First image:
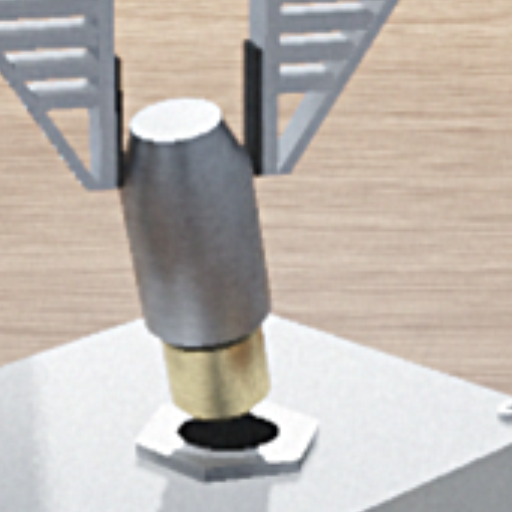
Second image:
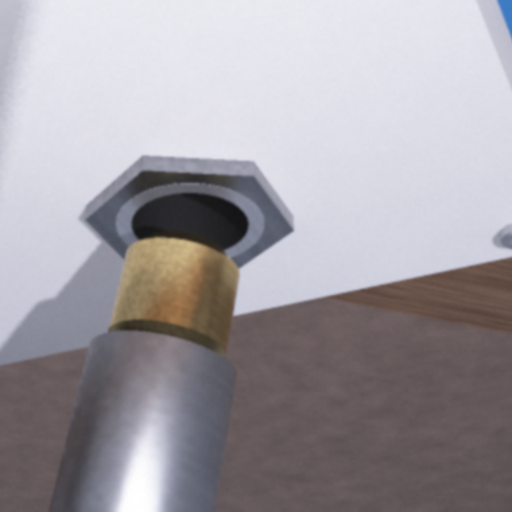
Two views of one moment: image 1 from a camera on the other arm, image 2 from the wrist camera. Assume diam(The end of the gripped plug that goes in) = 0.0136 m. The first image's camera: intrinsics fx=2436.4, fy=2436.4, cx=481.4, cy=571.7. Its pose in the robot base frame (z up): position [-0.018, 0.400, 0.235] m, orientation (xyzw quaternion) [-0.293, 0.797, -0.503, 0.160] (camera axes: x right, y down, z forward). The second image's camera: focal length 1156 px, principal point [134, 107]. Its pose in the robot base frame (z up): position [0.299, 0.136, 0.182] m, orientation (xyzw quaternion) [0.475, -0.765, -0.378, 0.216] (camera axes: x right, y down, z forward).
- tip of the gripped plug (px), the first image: [223, 403]
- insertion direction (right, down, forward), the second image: [0.03, -0.78, 0.62]
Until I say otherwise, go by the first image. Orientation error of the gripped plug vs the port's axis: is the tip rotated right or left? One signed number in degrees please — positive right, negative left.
+8
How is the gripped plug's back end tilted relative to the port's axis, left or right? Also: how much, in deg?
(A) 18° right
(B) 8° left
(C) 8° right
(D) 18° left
B
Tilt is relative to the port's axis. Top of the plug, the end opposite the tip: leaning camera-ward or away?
Camera-ward
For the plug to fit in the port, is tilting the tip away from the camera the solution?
No
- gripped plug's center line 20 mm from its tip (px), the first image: [201, 271]
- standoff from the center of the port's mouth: 4 mm
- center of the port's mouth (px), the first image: [228, 431]
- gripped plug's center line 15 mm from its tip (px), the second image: [160, 370]
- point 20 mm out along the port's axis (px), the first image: [227, 288]
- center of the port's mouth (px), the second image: [189, 225]
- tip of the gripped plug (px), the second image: [186, 249]
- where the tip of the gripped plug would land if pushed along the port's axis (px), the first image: [223, 429]
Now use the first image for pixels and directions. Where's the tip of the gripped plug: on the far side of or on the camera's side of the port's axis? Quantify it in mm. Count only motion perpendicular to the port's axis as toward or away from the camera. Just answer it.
0 mm
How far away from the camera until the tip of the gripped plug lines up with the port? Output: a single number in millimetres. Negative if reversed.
0
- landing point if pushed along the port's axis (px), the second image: [186, 222]
